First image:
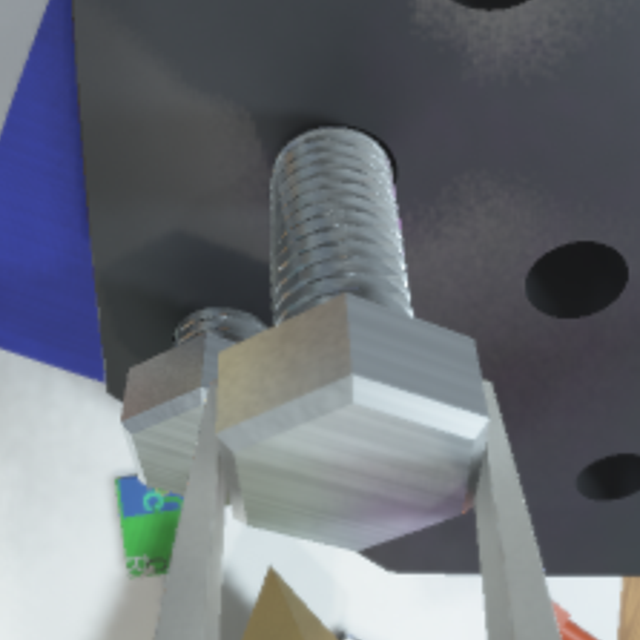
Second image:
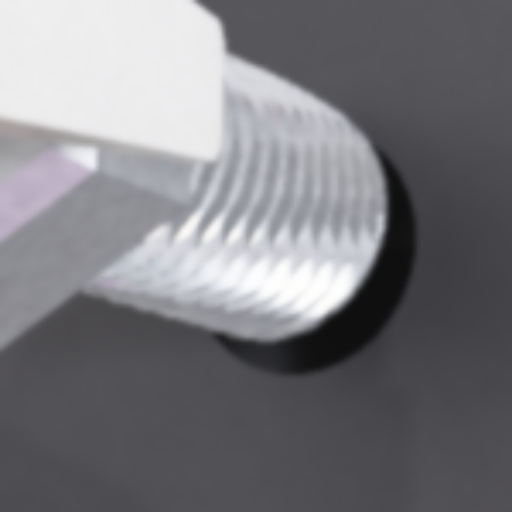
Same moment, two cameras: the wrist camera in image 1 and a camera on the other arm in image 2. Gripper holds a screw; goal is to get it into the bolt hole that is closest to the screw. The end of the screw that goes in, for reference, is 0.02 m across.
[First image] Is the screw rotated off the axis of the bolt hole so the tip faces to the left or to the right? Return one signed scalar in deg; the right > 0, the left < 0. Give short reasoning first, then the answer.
Tip at (331, 173)
50 mm back along its center line: (349, 414)
If it were straight, that would be at (335, 414)
The difference has a component of 14.3 px to the right
At about 7.94 px/mm, that's 14.3 / 7.94 = 1.8 mm
Its rear end leans asin(1.8 / 50) = 2° that way, so its tip points to the left
=> -2
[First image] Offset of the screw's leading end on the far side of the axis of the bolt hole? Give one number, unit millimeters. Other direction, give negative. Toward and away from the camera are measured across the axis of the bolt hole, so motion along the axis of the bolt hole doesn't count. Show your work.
The first image: tip at (331, 173), bolt hole at (336, 174)
The second image: tip at (277, 217), bolt hole at (302, 248)
Let g be the gap along the axis, d the offset away from the first image's camera, and s the offset to the right in the first image
s ≈ -0.9 mm
In the first image it looks -0.2 mm out along the axis: 0.6 g + 0.8 d = -0.2
In the second image it looks 2.7 mm out along the axis: 0.48 g - 0.34 d - 0.81 s = 2.7
Solving: g = 2.6 mm, d = -2.2 mm
=> -2.2
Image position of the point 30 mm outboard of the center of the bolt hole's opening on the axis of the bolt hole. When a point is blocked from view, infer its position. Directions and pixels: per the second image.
(112, 182)
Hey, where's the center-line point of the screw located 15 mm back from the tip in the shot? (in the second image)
(193, 183)
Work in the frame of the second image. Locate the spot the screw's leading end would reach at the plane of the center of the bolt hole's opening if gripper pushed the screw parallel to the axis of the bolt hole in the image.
(292, 222)
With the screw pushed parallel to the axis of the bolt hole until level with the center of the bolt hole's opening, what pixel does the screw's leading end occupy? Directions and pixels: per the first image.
(331, 164)
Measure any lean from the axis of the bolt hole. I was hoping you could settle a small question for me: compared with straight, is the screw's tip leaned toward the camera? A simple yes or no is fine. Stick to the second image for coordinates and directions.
No
